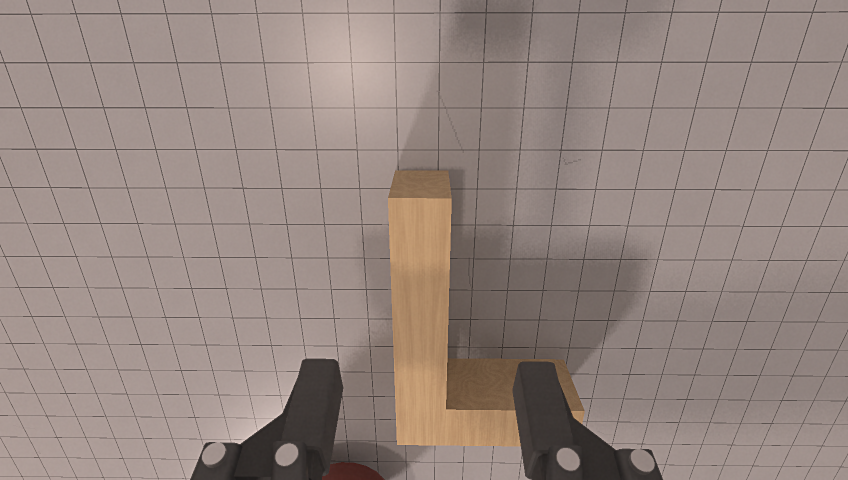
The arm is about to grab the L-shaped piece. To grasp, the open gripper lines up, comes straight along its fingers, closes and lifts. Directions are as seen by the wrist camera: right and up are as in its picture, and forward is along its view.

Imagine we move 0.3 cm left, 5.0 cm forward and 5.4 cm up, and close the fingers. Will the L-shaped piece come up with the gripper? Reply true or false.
true
